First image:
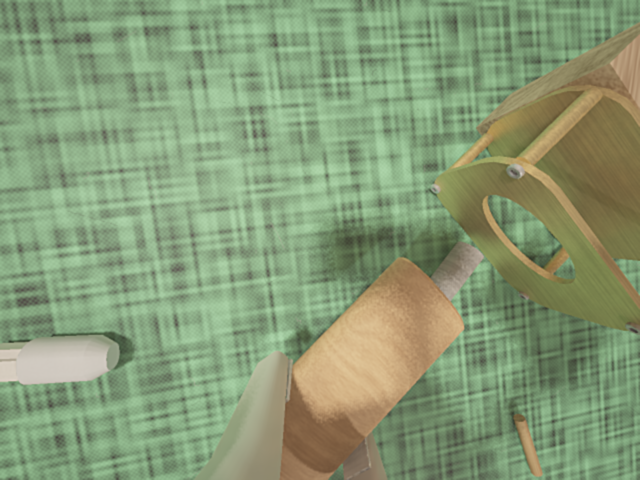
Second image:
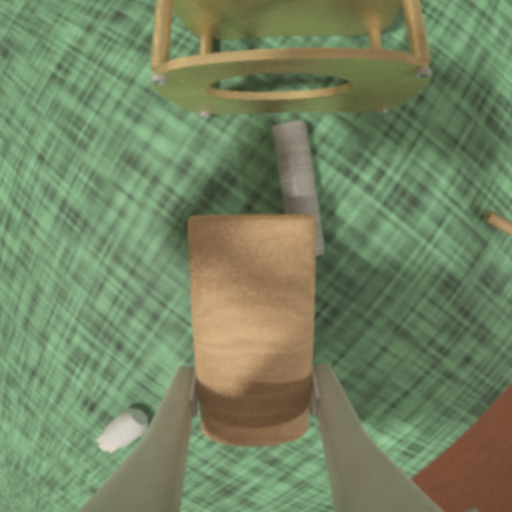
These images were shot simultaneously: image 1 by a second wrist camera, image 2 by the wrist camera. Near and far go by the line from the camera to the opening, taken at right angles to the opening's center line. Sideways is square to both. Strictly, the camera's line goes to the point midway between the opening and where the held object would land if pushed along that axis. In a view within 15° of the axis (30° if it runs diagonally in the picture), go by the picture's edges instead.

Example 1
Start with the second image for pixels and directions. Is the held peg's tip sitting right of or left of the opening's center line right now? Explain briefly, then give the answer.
Tip at (251, 215), opening at (278, 87)
Gap along the axis ≈ 38.1 mm
Pushed straight in, it lands at (250, 93)
Its miss has a component of 28.4 px left
Scale that way ≈ 3.29 px/mm
Offset = 28.4 / 3.29 = 8.6 mm
Answer: Left
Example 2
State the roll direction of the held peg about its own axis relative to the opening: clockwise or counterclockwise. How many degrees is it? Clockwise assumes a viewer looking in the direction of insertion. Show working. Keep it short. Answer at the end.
Across its tip, its midline runs from (193, 215) to (310, 214)
Matched to the opening, that would run from (195, 215) to (311, 214)
So it's rolled about 8° clockwise
Answer: 8° clockwise
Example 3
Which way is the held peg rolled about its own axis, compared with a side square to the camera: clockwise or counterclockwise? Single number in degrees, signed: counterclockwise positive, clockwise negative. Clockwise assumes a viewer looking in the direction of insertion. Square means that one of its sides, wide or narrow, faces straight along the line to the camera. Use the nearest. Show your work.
Across its tip, its midline runs from (193, 215) to (310, 214)
Square to the camera, that would run from (193, 215) to (310, 214)
So it's rolled about 0°
Answer: 0
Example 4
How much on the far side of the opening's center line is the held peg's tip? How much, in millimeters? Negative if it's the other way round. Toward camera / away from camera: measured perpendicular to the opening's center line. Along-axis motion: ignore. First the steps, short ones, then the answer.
The second image: tip at (251, 215), opening at (278, 87)
The first image: tip at (432, 292), opening at (526, 240)
Let g be the gap along the axis, d the offset away from the second image's camera, and s the offset to the right in the second image
s ≈ -8.6 mm
In the second image it looks 37.8 mm out along the axis: 0.95 g + 0.31 d + 0.01 s = 37.8
In the first image it looks -10.1 mm across the axis (right is positive): -0.66 d + 0.75 s = -10.1
Solving: g = 38.1 mm, d = 5.5 mm
Answer: 5.5
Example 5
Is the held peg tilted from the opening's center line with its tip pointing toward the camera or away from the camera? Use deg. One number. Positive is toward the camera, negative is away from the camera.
-3
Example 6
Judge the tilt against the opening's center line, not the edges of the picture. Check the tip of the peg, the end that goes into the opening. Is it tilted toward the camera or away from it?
Away from it
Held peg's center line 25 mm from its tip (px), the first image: (386, 341)
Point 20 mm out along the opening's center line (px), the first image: (489, 278)
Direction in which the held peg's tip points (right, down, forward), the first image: [0.71, -0.69, 0.11]
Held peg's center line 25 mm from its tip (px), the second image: (252, 294)
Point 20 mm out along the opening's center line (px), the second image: (279, 153)
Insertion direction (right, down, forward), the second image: [-0.01, -1.00, -0.07]
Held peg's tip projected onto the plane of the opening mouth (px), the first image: (502, 222)
